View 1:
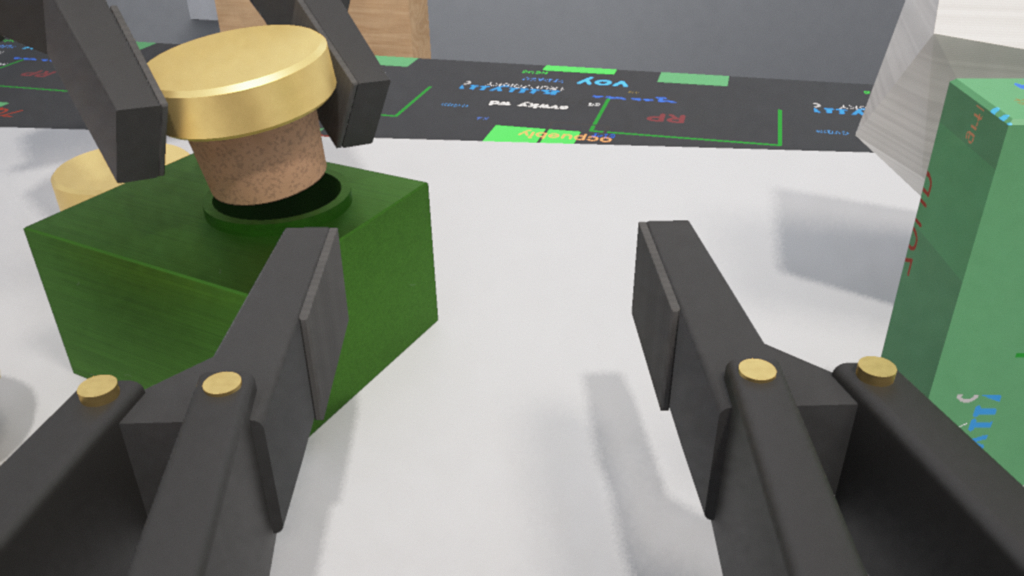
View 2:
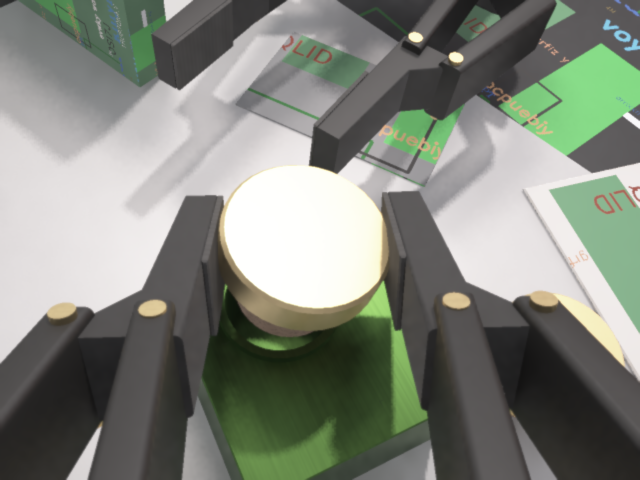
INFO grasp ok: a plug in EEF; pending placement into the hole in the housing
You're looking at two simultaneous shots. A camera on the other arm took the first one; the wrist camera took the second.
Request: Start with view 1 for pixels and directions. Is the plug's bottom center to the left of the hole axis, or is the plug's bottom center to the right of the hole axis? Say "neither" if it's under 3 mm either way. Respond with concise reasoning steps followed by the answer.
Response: Bottom at [269, 175], hole at [277, 192]
Gap along the axis ≈ 4.6 mm
Pushed straight in, it lands at [272, 194]
Its miss has a component of 5.4 px left
Scale that way ≈ 4.5 px/mm
Offset = 5.4 / 4.5 = 1.2 mm
So: neither
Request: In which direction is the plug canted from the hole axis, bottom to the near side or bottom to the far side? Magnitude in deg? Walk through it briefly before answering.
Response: Bottom at [269, 175]
20 mm back along its center line: [243, 92]
If it were straight, that would be at [254, 89]
The difference has a component of 1.3 px to the near side
At about 1.35 px/mm, that's 1.3 / 1.35 = 1.0 mm
Its rear end leans asin(1.0 / 20) = 3° that way, so its bottom points to the far side
So: Far side, 3°
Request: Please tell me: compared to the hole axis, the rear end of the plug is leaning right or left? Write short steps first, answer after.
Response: Bottom at [269, 175]
20 mm back along its center line: [243, 92]
If it were straight, that would be at [254, 89]
The difference has a component of 11.3 px left
At about 4.85 px/mm, that's 11.3 / 4.85 = 2.3 mm
Its rear end leans asin(2.3 / 20) = 7° that way, so its bottom points right
So: Left
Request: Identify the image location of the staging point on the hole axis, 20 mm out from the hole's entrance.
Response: [263, 108]
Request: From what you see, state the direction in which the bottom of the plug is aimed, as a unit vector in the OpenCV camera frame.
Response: [0.11, 0.81, 0.57]
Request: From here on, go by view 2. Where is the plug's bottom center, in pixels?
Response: [285, 290]
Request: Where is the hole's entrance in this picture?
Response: [279, 298]
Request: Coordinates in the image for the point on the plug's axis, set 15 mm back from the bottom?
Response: [297, 261]
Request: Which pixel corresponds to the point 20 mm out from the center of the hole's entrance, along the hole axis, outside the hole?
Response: [284, 260]
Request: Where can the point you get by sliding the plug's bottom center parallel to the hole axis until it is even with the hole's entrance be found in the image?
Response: [284, 298]
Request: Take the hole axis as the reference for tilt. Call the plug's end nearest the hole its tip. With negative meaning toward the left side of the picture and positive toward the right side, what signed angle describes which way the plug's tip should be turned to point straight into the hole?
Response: +7°
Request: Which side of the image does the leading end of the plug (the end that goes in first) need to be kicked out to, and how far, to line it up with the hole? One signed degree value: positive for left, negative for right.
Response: -7°
